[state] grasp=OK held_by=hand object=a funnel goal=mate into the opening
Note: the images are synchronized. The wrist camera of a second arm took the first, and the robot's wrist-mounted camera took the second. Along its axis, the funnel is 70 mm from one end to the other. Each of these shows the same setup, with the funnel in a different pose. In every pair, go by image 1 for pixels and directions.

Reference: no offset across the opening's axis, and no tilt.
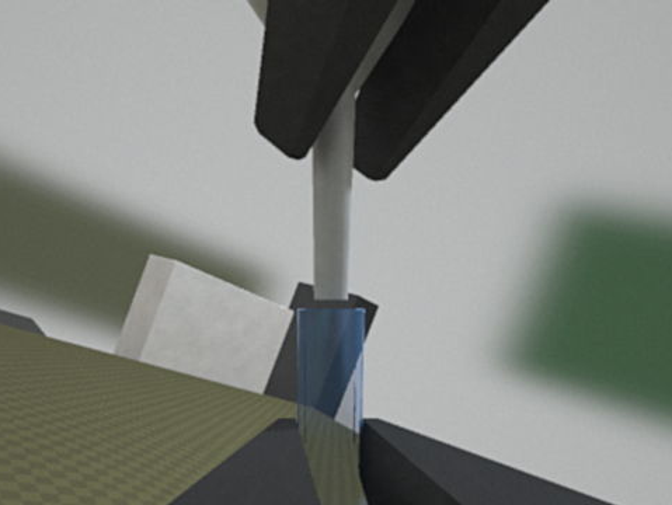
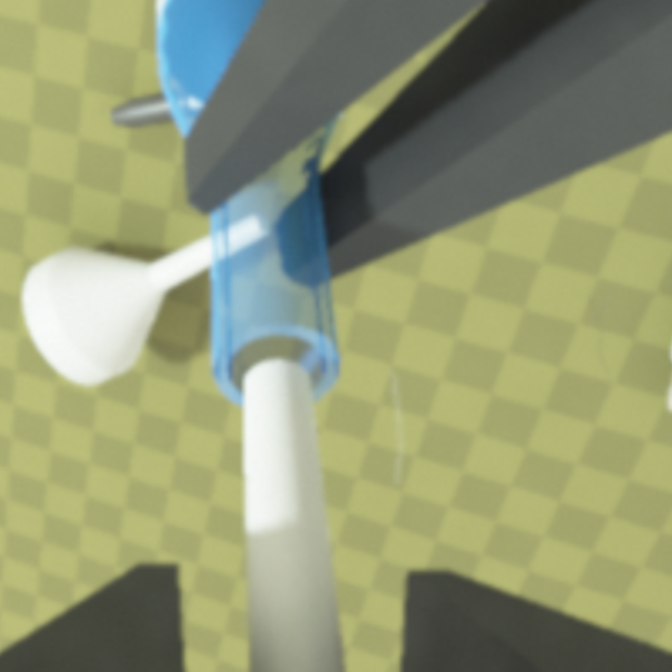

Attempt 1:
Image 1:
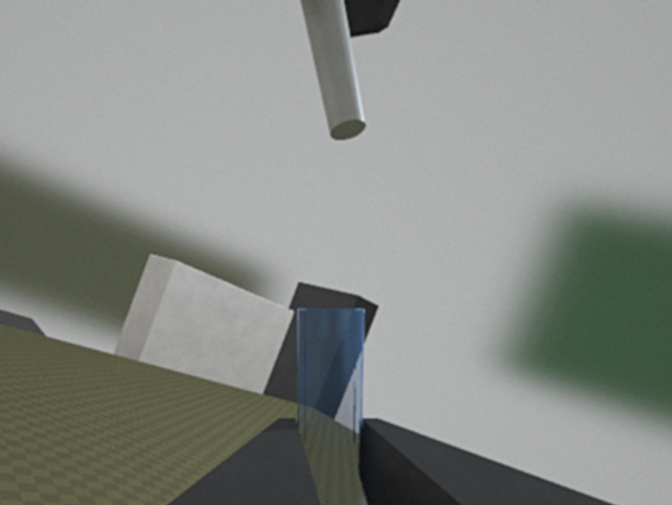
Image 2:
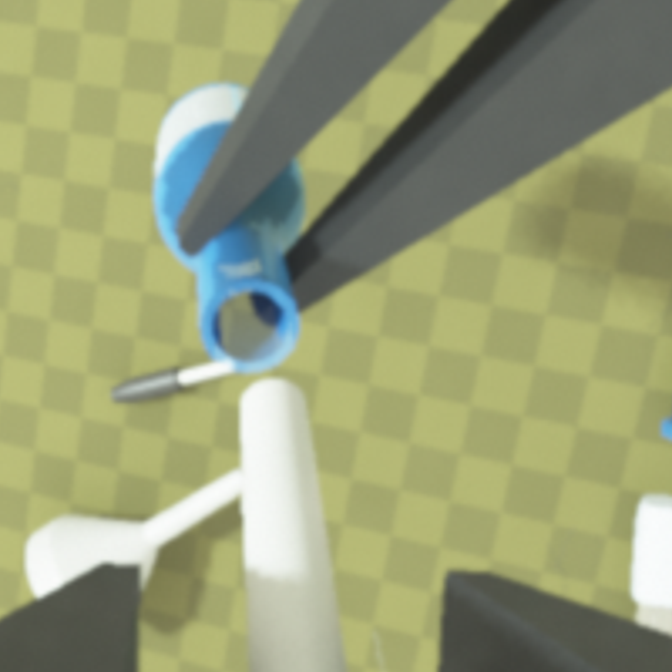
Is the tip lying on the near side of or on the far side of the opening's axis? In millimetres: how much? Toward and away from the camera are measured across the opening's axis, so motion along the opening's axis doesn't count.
Near side, 2.9 mm
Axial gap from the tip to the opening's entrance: 30.8 mm

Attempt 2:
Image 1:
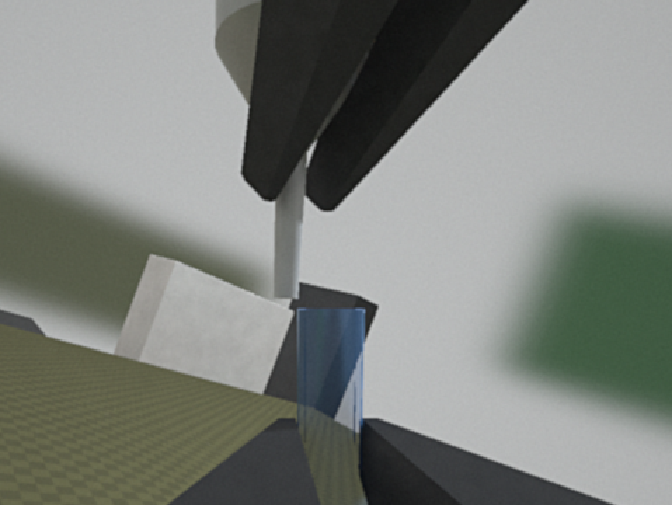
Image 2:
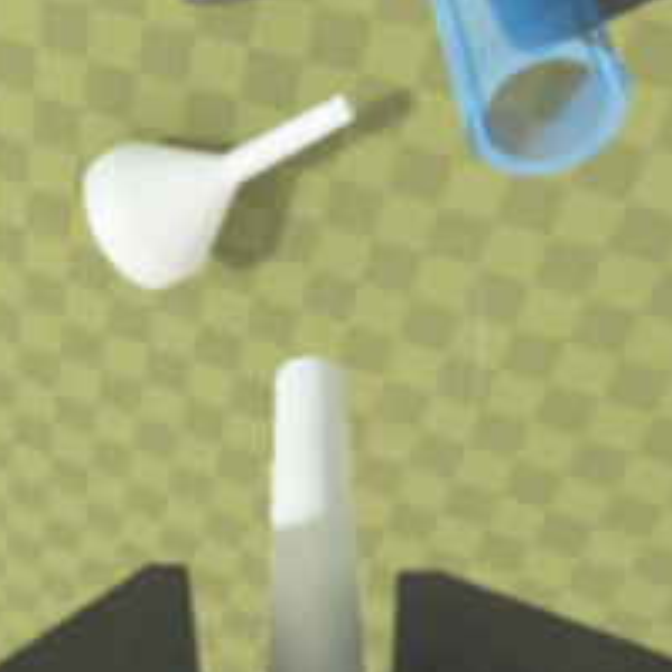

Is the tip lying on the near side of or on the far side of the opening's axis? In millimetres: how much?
Far side, 31.5 mm
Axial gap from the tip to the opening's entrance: 2.3 mm

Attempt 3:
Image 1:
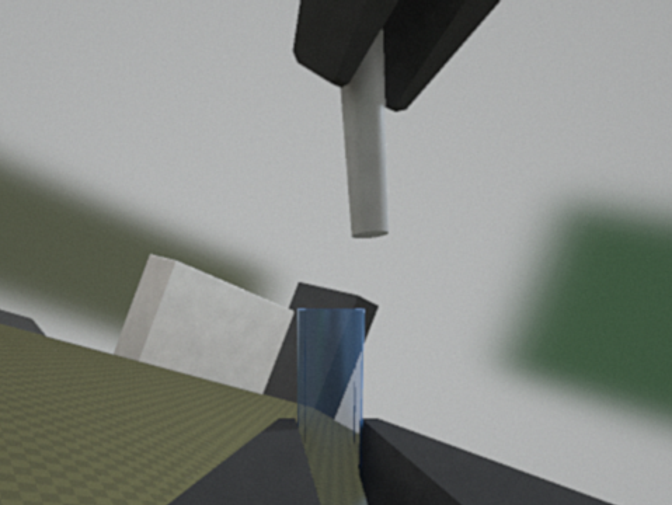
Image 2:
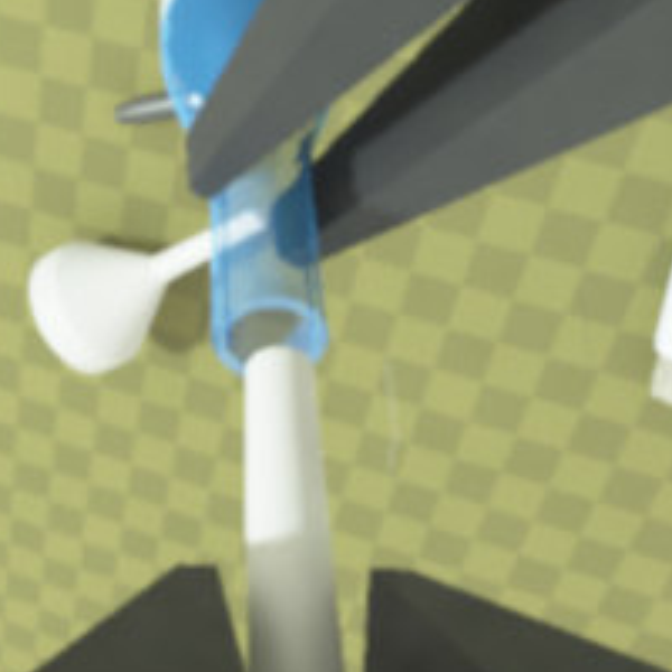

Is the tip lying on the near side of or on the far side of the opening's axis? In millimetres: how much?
Near side, 5.1 mm
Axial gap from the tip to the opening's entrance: 12.7 mm

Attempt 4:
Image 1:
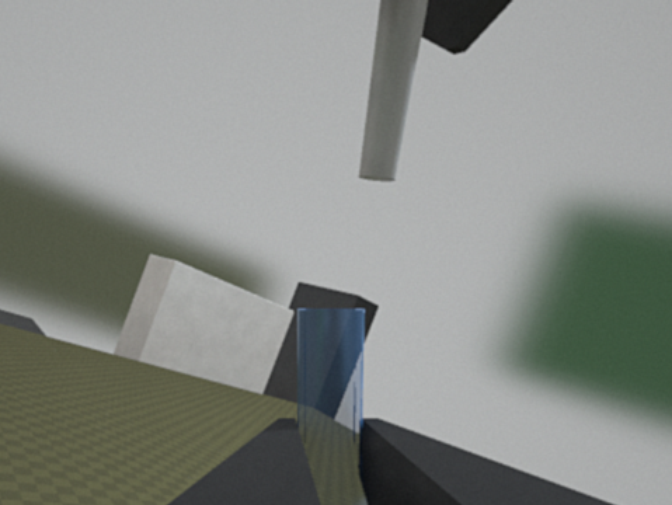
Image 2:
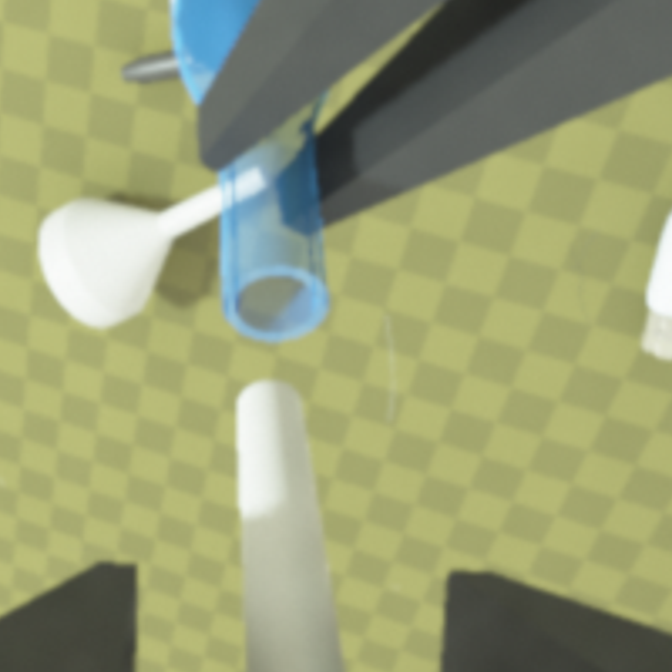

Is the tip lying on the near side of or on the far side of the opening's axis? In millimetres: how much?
Near side, 3.5 mm
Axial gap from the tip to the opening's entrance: 22.3 mm

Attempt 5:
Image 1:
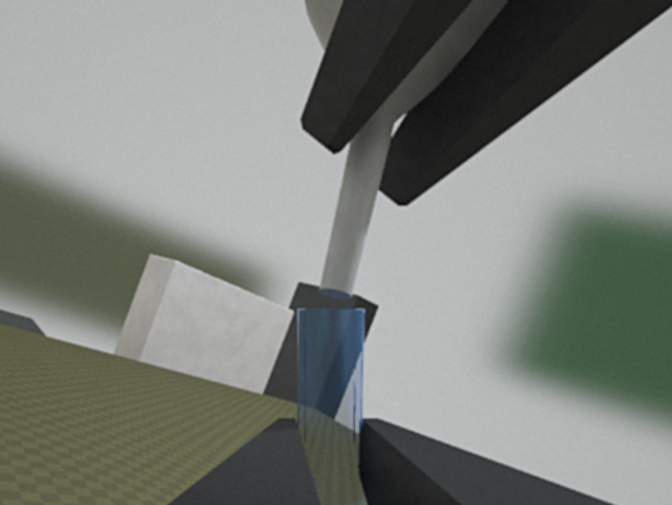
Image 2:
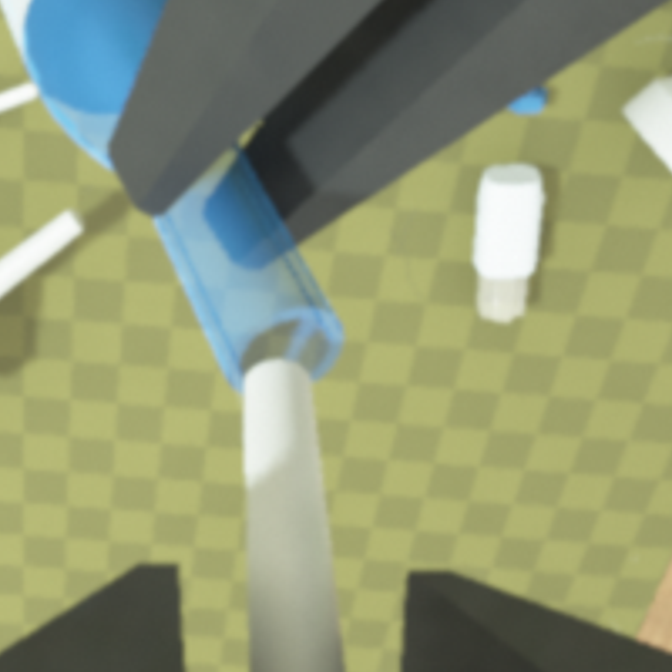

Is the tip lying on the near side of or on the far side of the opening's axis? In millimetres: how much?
Far side, 1.7 mm
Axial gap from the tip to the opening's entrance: 2.9 mm
